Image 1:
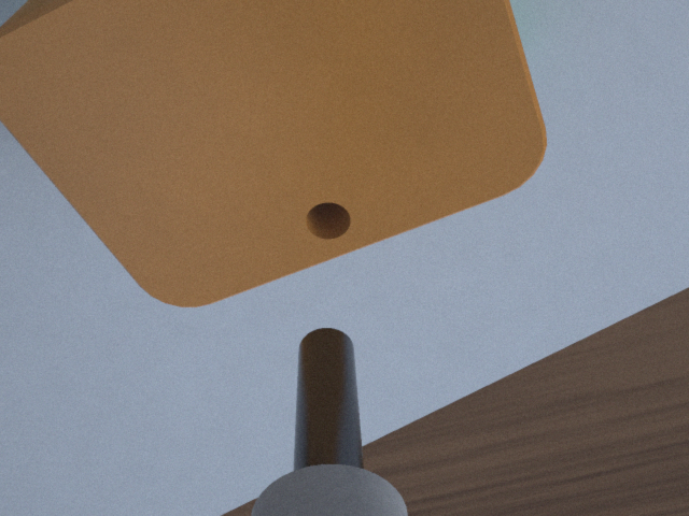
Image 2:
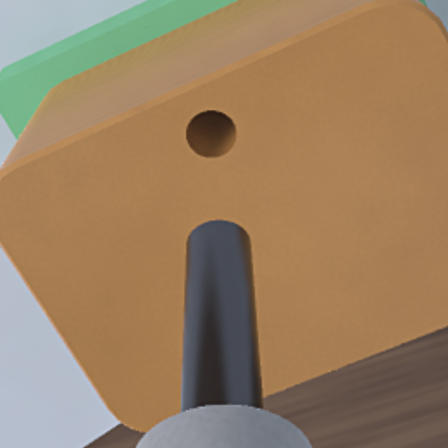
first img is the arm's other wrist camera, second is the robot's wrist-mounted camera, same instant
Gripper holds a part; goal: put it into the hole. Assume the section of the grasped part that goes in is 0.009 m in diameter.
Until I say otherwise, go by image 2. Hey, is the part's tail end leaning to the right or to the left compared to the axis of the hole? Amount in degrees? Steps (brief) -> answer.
Tip at (218, 245)
30 mm back along its center line: (222, 428)
If it were straight, that would be at (221, 389)
The difference has a component of 1.0 px to the right
At about 9.64 px/mm, that's 1.0 / 9.64 = 0.1 mm
Its tail end leans asin(0.1 / 30) = 0° that way
So: 0 degrees
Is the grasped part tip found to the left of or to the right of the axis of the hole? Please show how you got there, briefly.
Tip at (218, 245), hole at (211, 134)
Gap along the axis ≈ 38.8 mm
Pushed straight in, it lands at (216, 142)
Its miss has a component of 5.3 px to the right
Scale that way ≈ 5.48 px/mm
Offset = 5.3 / 5.48 = 1.0 mm
So: Right
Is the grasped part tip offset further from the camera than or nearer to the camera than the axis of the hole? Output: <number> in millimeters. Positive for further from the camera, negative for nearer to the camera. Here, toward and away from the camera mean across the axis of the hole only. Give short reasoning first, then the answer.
Image 2: tip at (218, 245), hole at (211, 134)
Image 1: tip at (326, 350), hole at (328, 221)
Let g be the gap along the axis, d the offset away from image 2's camera, and s the offset to the right in image 2
s ≈ 1.0 mm
In image 2 it looks 15.3 mm out along the axis: 0.36 g + 0.93 d - 0.01 s = 15.3
In image 1 it looks 21.0 mm out along the axis: 0.57 g - 0.82 d - 0.02 s = 21.0
Solving: g = 38.9 mm, d = 1.4 mm
So: 1.4
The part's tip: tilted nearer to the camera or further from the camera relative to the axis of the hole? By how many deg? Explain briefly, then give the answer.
Tip at (218, 245)
30 mm back along its center line: (222, 428)
If it were straight, that would be at (221, 389)
The difference has a component of 42.8 px further from the camera
At about 7.72 px/mm, that's 42.8 / 7.72 = 5.5 mm
Its tail end leans asin(5.5 / 30) = 11° that way, so its tip points nearer to the camera
So: 11 degrees nearer
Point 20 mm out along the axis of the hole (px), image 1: (330, 283)
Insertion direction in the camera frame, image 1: [-0.04, -0.62, 0.79]
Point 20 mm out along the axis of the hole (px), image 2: (211, 179)
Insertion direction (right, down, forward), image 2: [-0.04, -0.38, 0.92]
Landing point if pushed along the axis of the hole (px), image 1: (323, 215)
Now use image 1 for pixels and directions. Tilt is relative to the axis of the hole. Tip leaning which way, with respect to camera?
Away from the camera.
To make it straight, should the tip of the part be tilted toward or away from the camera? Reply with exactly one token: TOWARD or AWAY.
TOWARD
